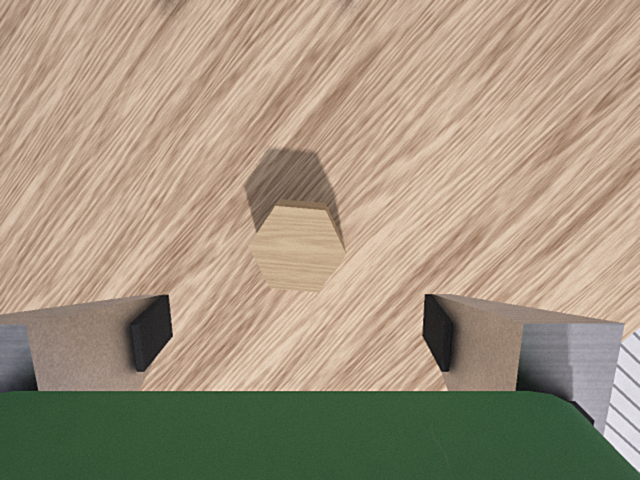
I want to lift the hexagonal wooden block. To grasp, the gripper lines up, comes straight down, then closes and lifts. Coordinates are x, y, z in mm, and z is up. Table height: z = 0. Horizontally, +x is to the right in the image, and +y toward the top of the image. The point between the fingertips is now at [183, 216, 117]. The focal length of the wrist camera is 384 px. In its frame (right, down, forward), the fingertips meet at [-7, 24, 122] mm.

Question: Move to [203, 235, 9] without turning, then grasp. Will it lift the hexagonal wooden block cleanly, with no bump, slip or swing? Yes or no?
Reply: No
